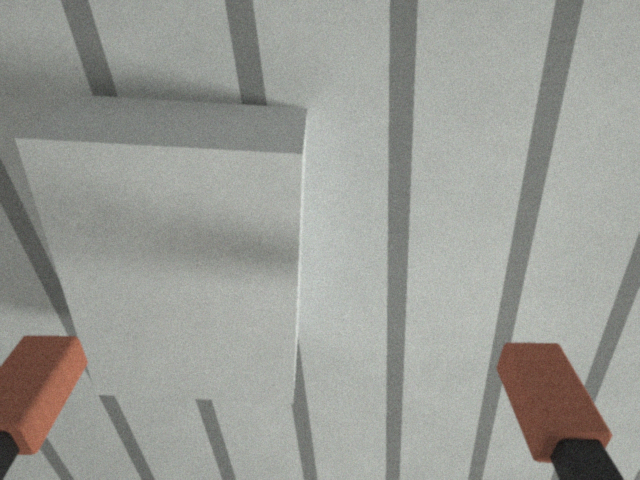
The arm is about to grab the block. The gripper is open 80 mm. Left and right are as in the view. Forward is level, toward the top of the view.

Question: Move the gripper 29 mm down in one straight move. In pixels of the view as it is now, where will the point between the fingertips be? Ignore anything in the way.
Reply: (298, 264)

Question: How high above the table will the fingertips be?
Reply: 22 mm

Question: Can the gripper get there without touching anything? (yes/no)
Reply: no
